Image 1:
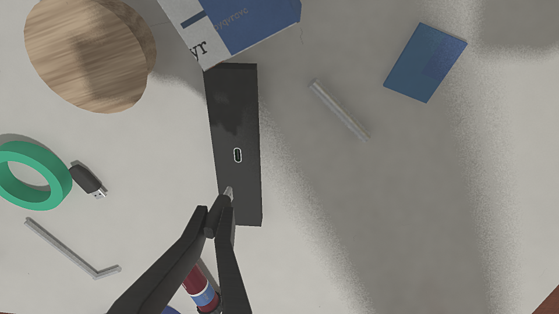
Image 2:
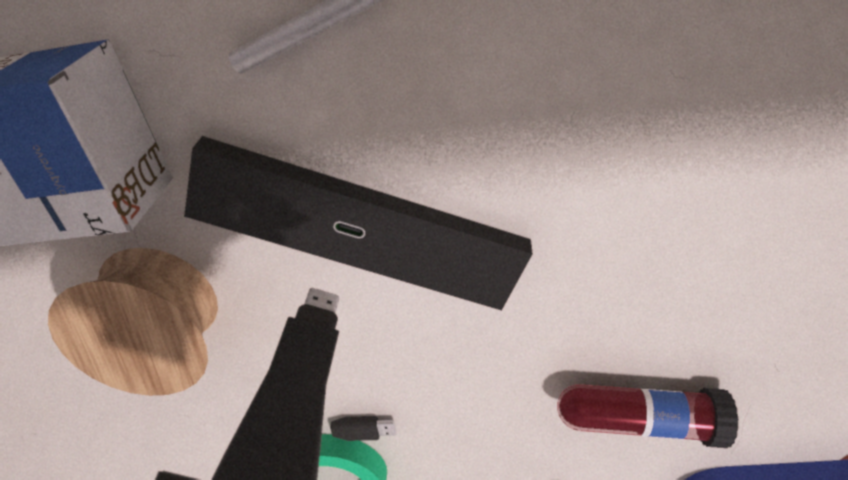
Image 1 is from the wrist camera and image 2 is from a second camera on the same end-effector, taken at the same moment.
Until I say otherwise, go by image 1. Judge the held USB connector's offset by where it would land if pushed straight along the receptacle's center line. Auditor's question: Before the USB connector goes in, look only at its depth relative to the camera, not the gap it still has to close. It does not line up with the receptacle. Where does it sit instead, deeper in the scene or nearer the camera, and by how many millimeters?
Nearer the camera, 2.3 mm

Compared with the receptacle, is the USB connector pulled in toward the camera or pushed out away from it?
Pulled in

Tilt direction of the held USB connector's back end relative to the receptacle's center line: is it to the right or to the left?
left

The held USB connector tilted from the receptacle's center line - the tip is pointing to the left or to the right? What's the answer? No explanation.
right

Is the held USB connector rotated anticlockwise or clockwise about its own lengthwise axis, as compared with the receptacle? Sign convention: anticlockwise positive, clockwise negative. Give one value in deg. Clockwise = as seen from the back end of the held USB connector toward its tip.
0.0

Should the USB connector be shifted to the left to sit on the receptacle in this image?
Yes

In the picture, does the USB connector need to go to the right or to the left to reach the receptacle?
It needs to go to the left.

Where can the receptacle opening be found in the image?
(237, 155)

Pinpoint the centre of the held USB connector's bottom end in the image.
(230, 192)

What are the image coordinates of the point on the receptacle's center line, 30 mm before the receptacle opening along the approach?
(227, 190)

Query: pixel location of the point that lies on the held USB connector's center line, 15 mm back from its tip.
(218, 214)

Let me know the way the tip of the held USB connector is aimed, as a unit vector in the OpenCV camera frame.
[0.22, -0.56, 0.80]

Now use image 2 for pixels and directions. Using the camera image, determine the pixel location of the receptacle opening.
(349, 229)

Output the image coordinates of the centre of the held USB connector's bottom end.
(324, 293)

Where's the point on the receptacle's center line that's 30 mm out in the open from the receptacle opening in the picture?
(331, 293)

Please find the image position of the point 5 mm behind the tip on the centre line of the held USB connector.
(319, 308)

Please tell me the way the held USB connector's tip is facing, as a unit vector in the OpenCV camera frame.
[0.12, -0.69, 0.71]

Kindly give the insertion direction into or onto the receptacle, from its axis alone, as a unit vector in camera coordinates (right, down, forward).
[0.07, -0.58, 0.81]

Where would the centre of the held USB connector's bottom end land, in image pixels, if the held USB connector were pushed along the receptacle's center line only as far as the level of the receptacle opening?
(346, 222)

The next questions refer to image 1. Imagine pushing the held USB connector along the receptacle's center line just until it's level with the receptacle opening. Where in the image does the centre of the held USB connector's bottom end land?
(241, 152)
